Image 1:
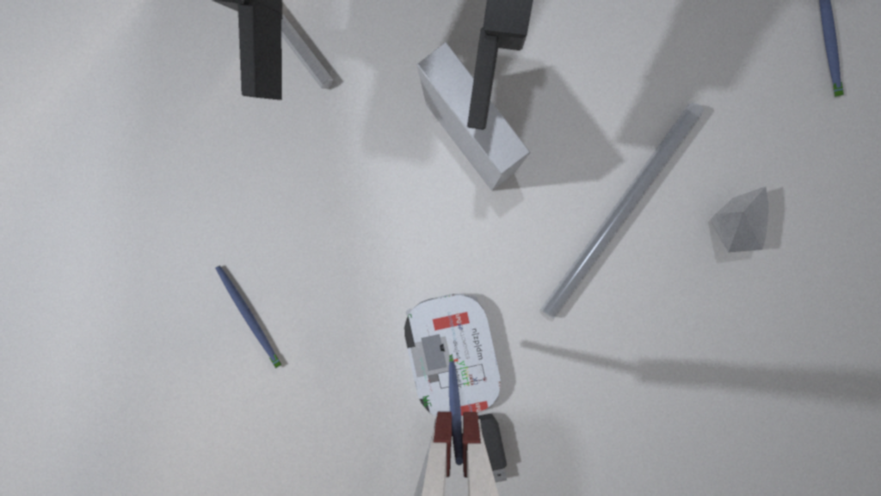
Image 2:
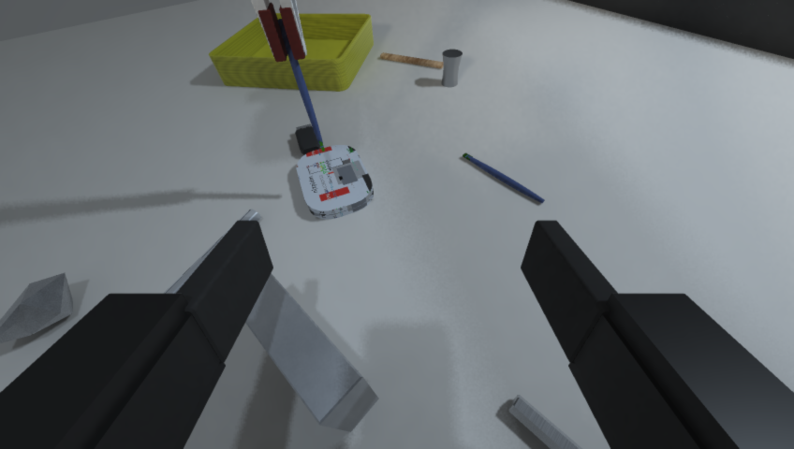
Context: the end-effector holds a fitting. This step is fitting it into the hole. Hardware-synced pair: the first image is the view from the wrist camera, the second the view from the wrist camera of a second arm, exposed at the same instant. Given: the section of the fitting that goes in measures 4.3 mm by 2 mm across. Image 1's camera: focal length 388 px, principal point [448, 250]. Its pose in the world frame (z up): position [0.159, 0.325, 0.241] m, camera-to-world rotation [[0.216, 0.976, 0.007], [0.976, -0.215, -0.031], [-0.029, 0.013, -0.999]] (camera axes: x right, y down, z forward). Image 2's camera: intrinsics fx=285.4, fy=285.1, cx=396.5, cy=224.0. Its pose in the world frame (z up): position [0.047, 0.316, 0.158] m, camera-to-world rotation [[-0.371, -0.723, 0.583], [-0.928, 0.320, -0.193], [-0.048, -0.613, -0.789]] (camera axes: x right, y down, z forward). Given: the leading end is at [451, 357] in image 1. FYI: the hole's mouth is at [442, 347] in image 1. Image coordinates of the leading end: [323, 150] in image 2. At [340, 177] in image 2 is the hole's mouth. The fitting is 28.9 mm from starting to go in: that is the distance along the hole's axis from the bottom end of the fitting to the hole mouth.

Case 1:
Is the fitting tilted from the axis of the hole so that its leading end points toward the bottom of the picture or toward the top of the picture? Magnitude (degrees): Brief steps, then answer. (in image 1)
Leading end at [451, 357]
50 mm back along its center line: [455, 417]
If it were straight, that would be at [448, 394]
The difference has a component of 24.8 px toward the bottom of the picture
At about 2.5 px/mm, that's 24.8 / 2.5 = 9.9 mm
Its rear end leans asin(9.9 / 50) = 11° that way, so its leading end points toward the top of the picture
=> 11° up
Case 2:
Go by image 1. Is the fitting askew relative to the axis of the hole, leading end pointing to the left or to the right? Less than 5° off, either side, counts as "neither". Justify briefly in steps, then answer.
Leading end at [451, 357]
50 mm back along its center line: [455, 417]
If it were straight, that would be at [448, 394]
The difference has a component of 6.9 px to the right
At about 2.51 px/mm, that's 6.9 / 2.51 = 2.7 mm
Its rear end leans asin(2.7 / 50) = 3° that way, so its leading end points to the left
=> neither
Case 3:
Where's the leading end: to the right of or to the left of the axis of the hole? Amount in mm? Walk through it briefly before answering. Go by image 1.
Leading end at [451, 357], hole at [442, 347]
Gap along the axis ≈ 28.9 mm
Pushed straight in, it lands at [452, 343]
Its miss has a component of 10.2 px to the right
Scale that way ≈ 1.67 px/mm
Offset = 10.2 / 1.67 = 6.1 mm
=> 6.1 mm right
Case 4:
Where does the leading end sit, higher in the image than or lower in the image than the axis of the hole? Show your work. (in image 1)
Leading end at [451, 357], hole at [442, 347]
Gap along the axis ≈ 28.9 mm
Pushed straight in, it lands at [452, 343]
Its miss has a component of 4.3 px toward the top of the picture
Scale that way ≈ 1.66 px/mm
Offset = 4.3 / 1.66 = 2.6 mm
=> higher
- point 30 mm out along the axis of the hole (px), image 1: [439, 363]
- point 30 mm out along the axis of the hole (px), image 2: [331, 145]
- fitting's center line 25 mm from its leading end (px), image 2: [311, 113]
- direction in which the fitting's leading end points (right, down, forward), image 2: [0.13, 0.74, 0.65]
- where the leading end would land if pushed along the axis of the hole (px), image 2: [332, 181]
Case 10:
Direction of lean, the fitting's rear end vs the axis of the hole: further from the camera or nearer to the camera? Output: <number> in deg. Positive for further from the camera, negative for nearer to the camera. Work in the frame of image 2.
12
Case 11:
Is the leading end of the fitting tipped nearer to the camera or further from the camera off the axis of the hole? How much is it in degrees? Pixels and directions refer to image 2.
12° nearer
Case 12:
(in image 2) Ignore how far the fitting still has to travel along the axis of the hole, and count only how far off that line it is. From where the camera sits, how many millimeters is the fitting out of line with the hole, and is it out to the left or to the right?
6.4 mm, to the left
